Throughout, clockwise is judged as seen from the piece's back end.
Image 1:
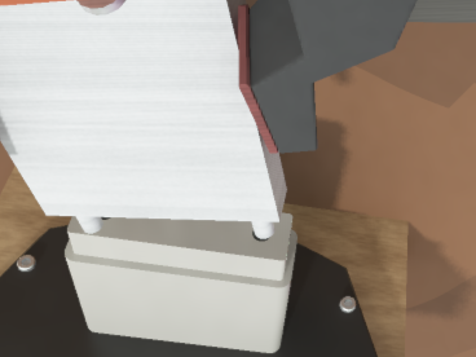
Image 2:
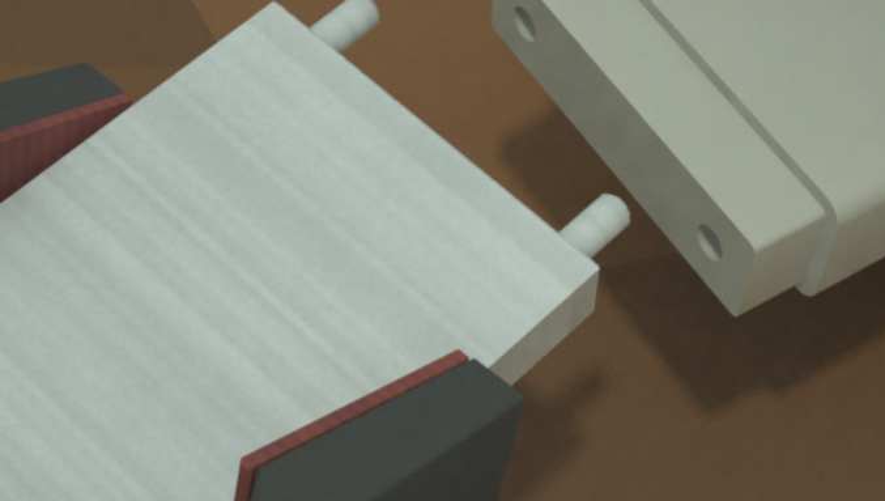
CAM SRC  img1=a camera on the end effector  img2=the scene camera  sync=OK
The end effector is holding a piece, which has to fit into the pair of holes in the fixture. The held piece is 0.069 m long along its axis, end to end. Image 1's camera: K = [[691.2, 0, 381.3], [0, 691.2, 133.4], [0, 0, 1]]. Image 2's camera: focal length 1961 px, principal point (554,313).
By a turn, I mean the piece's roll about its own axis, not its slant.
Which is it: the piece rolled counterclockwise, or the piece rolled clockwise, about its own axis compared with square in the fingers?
clockwise
